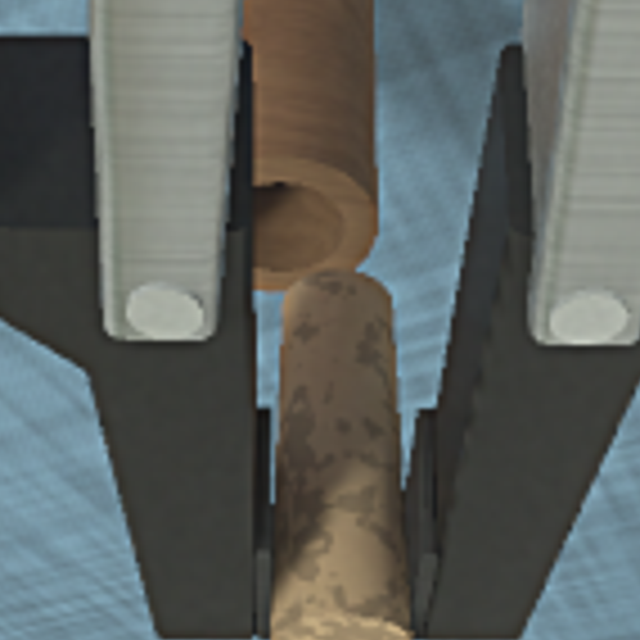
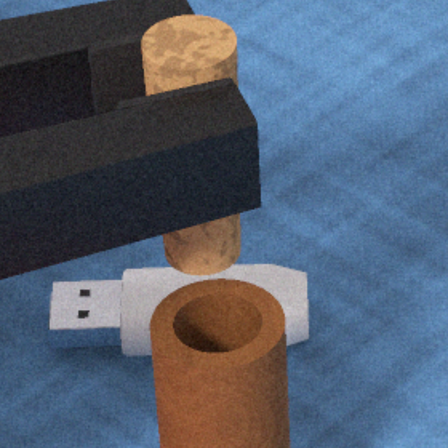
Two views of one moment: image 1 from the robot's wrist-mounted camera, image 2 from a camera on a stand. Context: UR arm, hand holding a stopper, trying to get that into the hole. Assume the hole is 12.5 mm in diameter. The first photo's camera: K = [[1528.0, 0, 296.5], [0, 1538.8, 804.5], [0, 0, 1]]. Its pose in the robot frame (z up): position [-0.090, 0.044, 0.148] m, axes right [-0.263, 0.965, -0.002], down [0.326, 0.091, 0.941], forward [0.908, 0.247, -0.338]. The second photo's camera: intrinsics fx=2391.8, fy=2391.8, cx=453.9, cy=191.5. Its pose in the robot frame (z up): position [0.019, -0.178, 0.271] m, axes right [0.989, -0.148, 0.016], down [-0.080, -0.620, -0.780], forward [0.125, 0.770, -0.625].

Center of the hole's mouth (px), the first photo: (280, 228)
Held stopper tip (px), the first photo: (337, 306)
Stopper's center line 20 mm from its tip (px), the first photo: (339, 490)
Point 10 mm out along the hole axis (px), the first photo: (280, 314)
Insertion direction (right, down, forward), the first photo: [0.00, -0.94, 0.34]
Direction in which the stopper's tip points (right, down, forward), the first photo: [0.00, -0.94, 0.34]
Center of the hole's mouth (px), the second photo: (217, 322)
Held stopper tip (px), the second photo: (202, 251)
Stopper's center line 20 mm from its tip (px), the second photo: (195, 137)
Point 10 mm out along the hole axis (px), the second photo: (214, 268)
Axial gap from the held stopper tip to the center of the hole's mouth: 0.9 cm
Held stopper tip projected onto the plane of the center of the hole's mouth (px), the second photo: (205, 298)
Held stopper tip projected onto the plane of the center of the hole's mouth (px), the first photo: (336, 229)
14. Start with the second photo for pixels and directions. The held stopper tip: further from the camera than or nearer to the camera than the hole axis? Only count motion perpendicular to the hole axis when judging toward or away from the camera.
Further
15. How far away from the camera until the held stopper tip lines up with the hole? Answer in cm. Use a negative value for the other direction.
-0.5
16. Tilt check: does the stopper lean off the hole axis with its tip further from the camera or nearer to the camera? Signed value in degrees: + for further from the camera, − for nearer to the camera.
0
